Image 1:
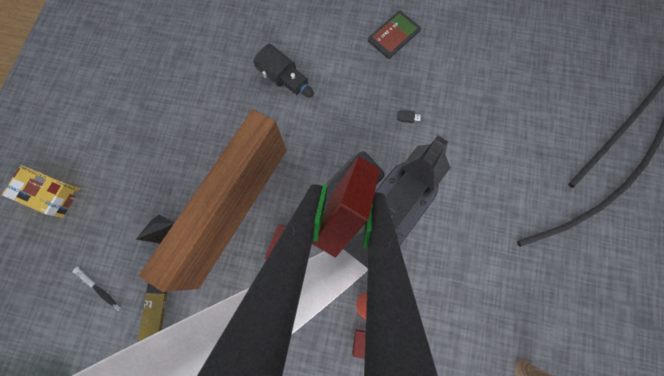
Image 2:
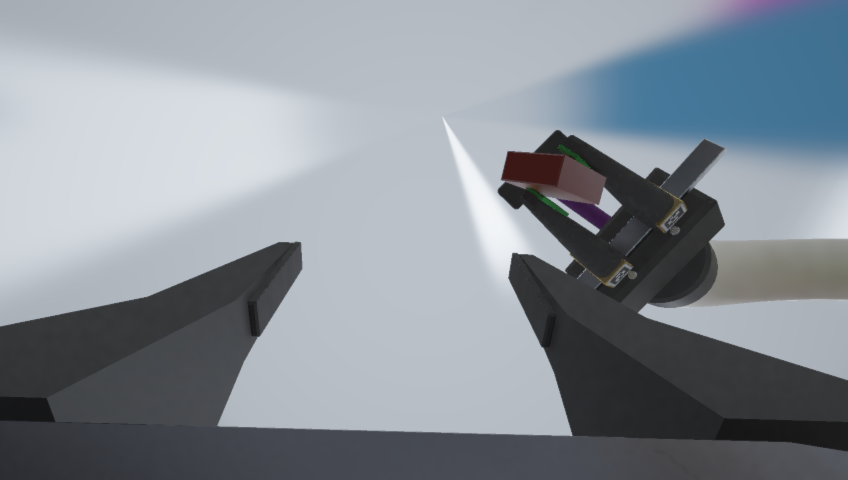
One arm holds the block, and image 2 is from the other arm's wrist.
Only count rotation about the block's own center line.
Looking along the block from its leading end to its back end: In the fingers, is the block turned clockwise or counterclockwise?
counterclockwise
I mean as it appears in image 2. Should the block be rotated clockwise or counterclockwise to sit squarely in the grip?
clockwise
